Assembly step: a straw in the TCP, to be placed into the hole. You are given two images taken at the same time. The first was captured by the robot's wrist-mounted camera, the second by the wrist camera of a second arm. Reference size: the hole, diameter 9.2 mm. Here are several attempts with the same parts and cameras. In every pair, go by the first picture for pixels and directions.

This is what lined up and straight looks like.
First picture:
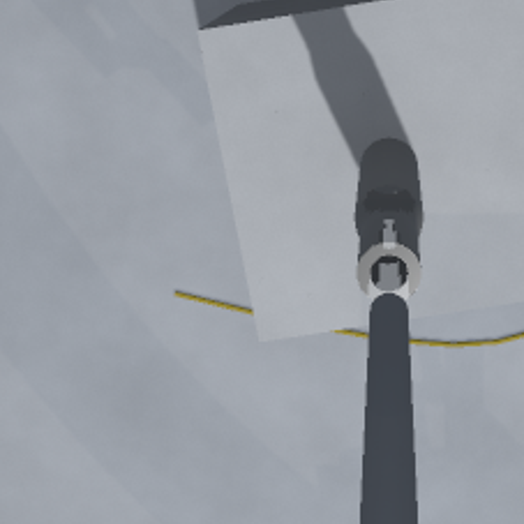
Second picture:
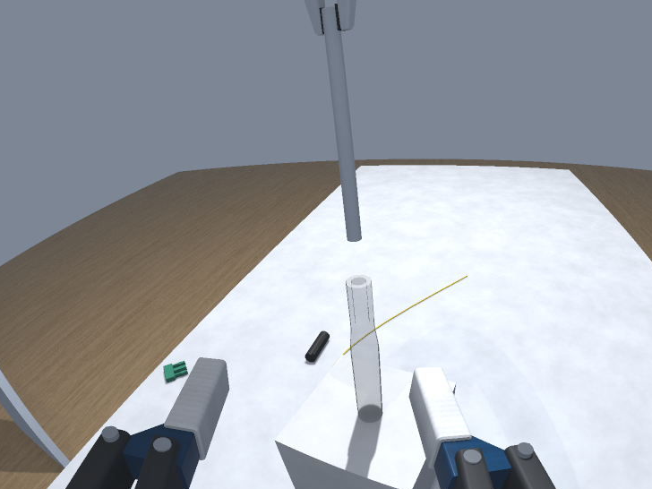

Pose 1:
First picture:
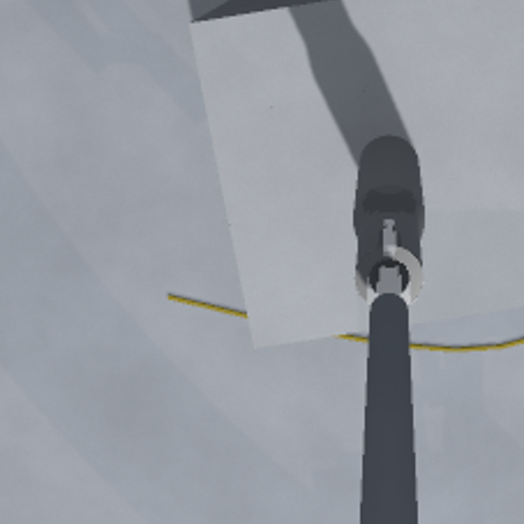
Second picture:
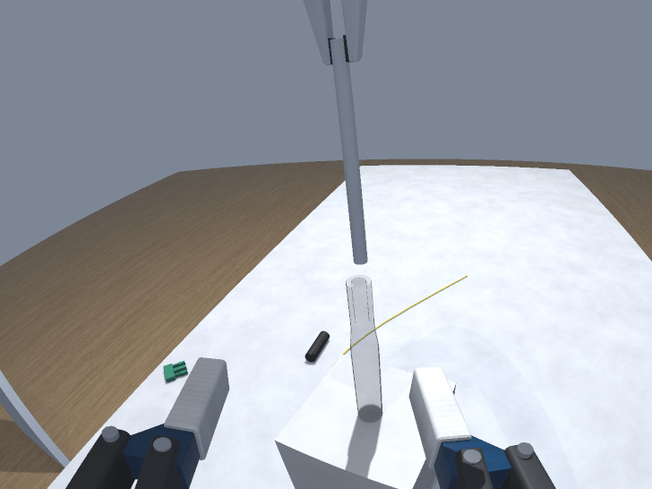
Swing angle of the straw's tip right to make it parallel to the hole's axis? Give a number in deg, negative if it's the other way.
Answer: 0
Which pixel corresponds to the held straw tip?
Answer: (389, 311)

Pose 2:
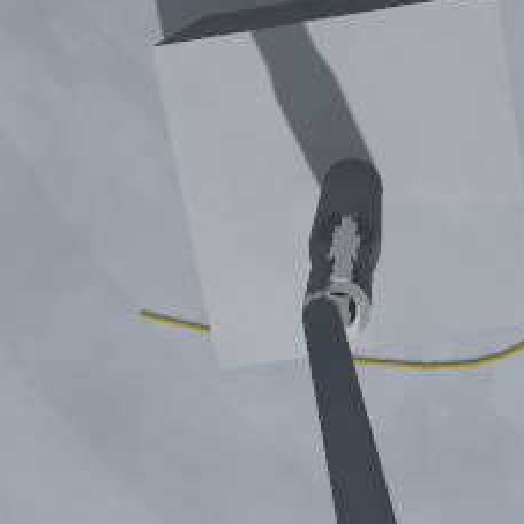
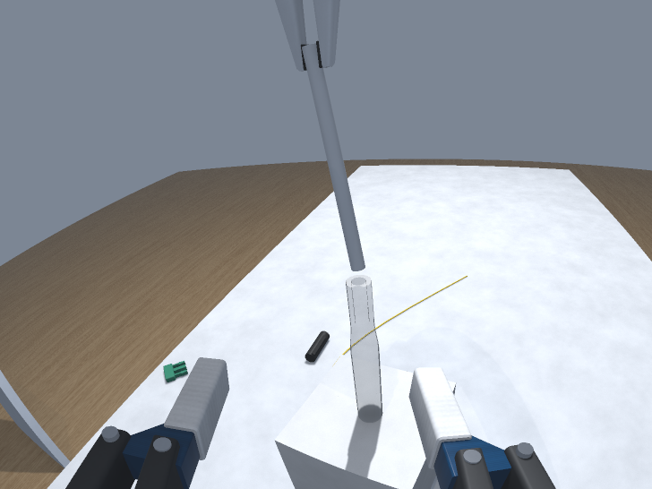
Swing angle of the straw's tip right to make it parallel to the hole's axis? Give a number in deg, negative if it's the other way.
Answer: +7
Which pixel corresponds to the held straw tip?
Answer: (321, 315)

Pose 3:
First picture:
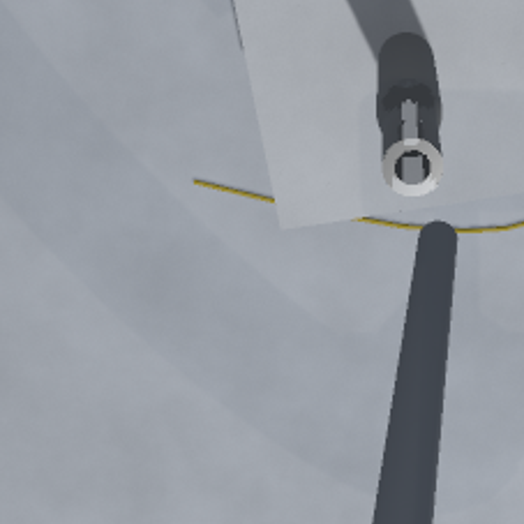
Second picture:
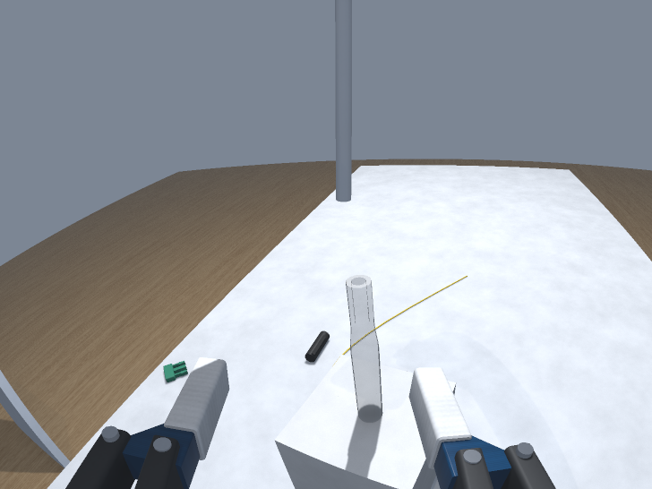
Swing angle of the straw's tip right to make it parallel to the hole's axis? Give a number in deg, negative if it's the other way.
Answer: -5
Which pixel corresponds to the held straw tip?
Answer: (438, 238)

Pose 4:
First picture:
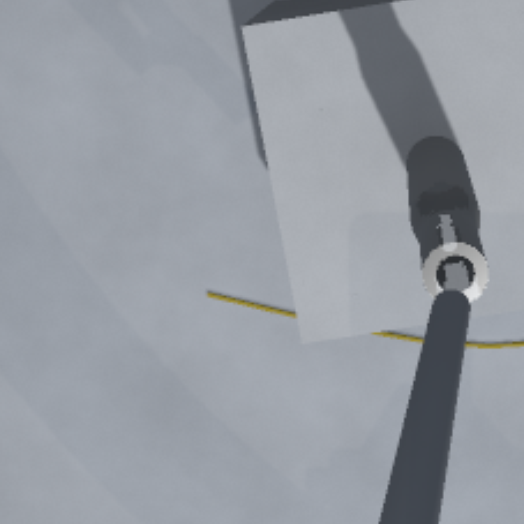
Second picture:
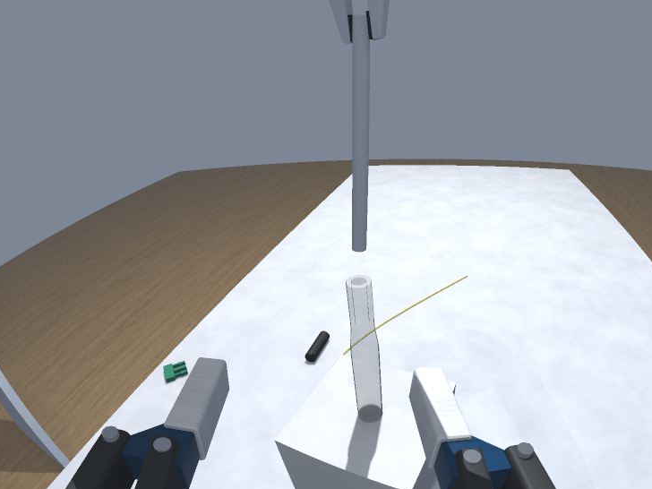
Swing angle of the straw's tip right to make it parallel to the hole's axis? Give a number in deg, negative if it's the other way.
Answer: -7
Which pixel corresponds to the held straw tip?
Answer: (451, 307)
